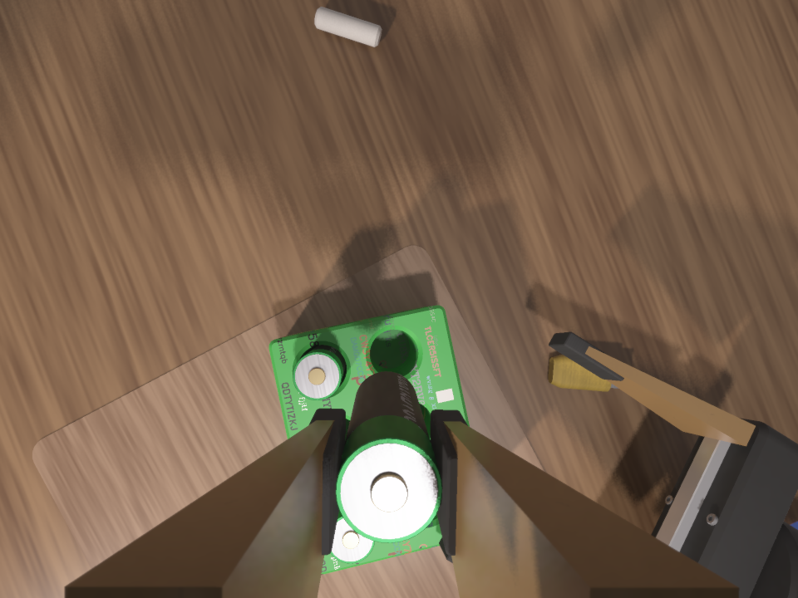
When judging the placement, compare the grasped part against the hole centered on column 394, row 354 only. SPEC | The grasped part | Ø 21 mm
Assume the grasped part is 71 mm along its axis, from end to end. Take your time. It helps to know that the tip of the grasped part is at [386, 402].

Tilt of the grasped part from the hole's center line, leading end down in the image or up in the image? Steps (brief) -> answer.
Leading end at [386, 402]
50 mm back along its center line: [388, 455]
If it were straight, that would be at [396, 439]
The difference has a component of 15.2 px down in the image
At about 4.29 px/mm, that's 15.2 / 4.29 = 3.5 mm
Its tail end leans asin(3.5 / 50) = 4° that way, so its leading end points up in the image
=> up
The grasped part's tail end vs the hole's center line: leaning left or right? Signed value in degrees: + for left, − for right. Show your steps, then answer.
Leading end at [386, 402]
50 mm back along its center line: [388, 455]
If it were straight, that would be at [396, 439]
The difference has a component of 8.4 px left
At about 4.25 px/mm, that's 8.4 / 4.25 = 2.0 mm
Its tail end leans asin(2.0 / 50) = 2° that way, so its leading end points right
=> +2
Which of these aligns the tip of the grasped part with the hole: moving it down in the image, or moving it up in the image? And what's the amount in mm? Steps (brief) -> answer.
Leading end at [386, 402], hole at [394, 354]
Gap along the axis ≈ 73.8 mm
Pushed straight in, it lands at [378, 375]
Its miss has a component of 20.8 px down in the image
Scale that way ≈ 2.07 px/mm
Offset = 20.8 / 2.07 = 10.0 mm
=> up, 10.0 mm
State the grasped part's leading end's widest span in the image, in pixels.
63 px
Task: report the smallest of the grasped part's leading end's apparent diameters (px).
61 px
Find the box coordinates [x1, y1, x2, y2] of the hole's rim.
[369, 329, 418, 378]
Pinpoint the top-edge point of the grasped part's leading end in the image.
[386, 371]
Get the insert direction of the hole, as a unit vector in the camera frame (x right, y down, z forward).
[-0.07, 0.03, 1.00]
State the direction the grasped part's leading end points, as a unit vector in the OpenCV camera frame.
[-0.03, -0.04, 1.00]
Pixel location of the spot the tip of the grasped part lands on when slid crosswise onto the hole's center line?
[408, 372]
